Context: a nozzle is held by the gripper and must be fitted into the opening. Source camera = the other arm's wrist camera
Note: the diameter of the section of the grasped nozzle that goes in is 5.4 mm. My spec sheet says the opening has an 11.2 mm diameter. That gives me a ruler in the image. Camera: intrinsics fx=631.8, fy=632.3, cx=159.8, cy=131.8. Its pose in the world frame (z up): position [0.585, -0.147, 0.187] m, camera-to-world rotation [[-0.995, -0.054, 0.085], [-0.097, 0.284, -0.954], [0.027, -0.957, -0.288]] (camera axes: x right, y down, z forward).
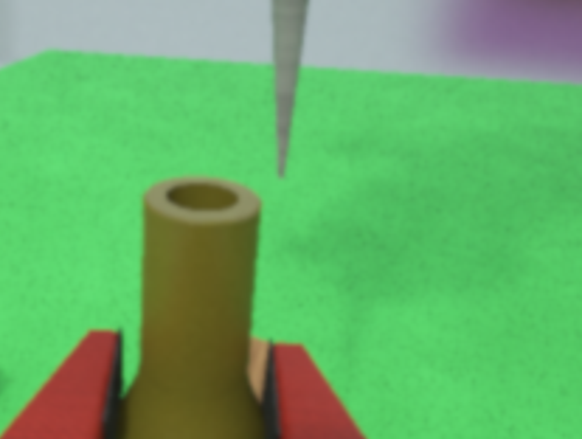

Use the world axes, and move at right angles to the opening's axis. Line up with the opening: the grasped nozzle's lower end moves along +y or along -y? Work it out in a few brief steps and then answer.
Move right ≈ -11.8 mm, along [-1.00, 0.05, 0.00]
Move farther from the camera ≈ -5.4 mm, along [-0.05, -1.00, 0.00]
y: -11.8 × 0.05 + -5.4 × -1.0 = 4.8 mm
Answer: +y
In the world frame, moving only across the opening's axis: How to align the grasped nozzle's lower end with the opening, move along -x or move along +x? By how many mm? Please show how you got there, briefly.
Move right ≈ -11.8 mm, along [-1.00, 0.05, 0.00]
Move farther from the camera ≈ -5.4 mm, along [-0.05, -1.00, 0.00]
x: -11.8 × -1.0 + -5.4 × -0.05 = 12.1 mm
Answer: +x, 12.1 mm
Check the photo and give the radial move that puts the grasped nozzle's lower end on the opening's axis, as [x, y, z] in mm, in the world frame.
[12.1, 4.8, 0.0]
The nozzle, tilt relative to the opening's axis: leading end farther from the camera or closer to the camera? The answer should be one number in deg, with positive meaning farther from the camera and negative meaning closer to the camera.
4
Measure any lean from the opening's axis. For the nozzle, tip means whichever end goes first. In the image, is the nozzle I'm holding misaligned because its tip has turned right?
Yes
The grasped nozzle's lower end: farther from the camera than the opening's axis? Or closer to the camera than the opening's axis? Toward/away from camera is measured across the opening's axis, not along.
Farther
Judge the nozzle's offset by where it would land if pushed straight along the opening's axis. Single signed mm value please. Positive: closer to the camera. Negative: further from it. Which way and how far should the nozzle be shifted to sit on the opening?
5.4
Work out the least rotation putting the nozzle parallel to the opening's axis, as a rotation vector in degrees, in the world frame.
[4, -2, 0]
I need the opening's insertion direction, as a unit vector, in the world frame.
[0.00, 0.00, -1.00]
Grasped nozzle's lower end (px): (281, 177)
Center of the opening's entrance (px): (202, 196)
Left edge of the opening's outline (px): (165, 193)
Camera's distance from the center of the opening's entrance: 9.6 cm
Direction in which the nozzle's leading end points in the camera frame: [0.02, 0.93, 0.36]
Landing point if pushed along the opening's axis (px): (280, 189)
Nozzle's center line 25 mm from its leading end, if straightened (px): (295, 15)
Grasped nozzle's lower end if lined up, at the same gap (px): (202, 183)
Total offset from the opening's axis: 13.0 mm
